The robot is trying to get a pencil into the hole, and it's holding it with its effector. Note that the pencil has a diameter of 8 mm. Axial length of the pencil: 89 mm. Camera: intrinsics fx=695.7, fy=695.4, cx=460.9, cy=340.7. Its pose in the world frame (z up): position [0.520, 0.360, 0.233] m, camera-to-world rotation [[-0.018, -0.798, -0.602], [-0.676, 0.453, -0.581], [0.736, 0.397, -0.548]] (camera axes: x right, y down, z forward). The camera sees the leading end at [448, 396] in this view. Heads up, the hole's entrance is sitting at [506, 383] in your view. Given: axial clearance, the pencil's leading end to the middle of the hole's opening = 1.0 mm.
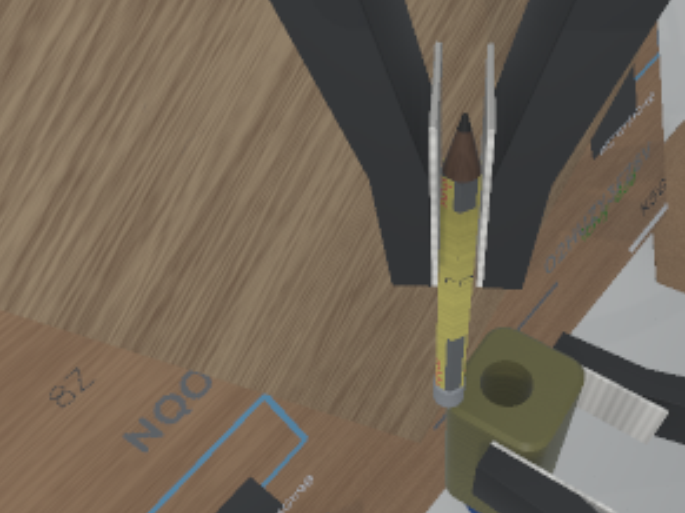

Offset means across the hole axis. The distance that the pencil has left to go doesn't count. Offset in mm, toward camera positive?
6.2 mm

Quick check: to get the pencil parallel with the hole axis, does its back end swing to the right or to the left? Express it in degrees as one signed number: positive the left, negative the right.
1

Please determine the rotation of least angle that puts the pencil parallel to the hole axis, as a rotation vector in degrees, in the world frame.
[0, 0, 2]

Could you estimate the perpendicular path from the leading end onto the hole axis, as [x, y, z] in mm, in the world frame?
[1.0, -14.0, 8.4]

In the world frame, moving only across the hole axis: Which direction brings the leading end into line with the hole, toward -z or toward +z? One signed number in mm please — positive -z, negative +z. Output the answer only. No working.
-8.4

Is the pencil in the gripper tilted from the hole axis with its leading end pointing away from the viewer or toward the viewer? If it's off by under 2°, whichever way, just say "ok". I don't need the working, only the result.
ok

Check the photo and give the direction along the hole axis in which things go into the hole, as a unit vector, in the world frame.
[-0.94, -0.22, -0.26]

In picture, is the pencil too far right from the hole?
No

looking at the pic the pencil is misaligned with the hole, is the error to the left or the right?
to the left
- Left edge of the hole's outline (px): [480, 380]
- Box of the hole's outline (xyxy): [480, 360, 533, 406]
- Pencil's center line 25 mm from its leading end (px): [451, 342]
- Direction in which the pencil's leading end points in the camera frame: [-0.05, 0.57, 0.82]
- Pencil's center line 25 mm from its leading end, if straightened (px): [449, 344]
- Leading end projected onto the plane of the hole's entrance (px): [448, 398]
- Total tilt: 2°
